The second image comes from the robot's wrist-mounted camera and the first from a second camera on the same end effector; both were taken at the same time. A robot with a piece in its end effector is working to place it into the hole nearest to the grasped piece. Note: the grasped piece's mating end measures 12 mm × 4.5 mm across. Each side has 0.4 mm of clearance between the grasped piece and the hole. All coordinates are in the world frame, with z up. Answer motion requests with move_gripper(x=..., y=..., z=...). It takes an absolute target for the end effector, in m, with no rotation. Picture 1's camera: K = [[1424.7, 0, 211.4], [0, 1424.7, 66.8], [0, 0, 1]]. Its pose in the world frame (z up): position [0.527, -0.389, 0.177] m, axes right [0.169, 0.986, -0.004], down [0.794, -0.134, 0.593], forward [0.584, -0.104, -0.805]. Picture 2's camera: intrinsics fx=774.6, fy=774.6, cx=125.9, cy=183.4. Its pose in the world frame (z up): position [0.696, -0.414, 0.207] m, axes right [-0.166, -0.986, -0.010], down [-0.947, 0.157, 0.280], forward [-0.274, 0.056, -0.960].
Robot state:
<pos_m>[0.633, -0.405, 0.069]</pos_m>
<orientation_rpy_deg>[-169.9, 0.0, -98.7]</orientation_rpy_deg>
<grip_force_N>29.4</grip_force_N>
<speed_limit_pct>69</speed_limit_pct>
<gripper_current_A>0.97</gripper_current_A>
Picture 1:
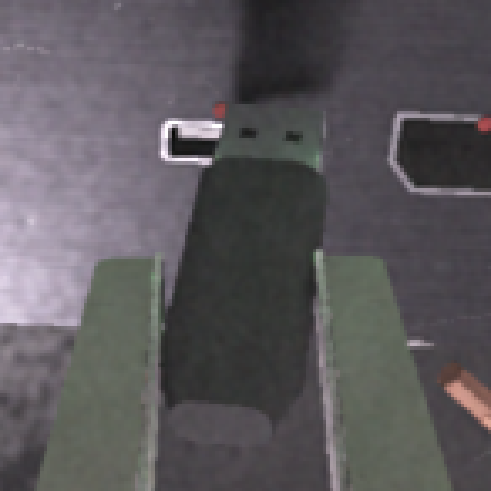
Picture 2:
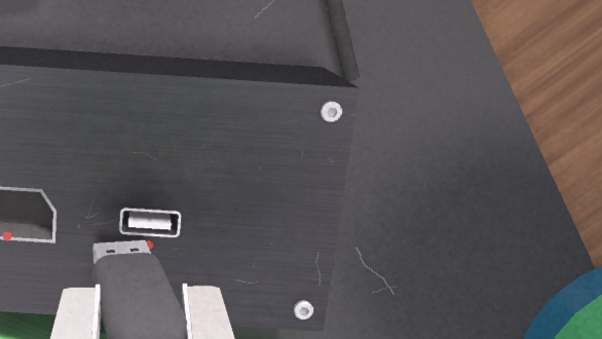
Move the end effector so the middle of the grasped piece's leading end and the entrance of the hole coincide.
move_gripper(x=0.638, y=-0.413, z=0.066)
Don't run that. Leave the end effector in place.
move_gripper(x=0.633, y=-0.405, z=0.069)
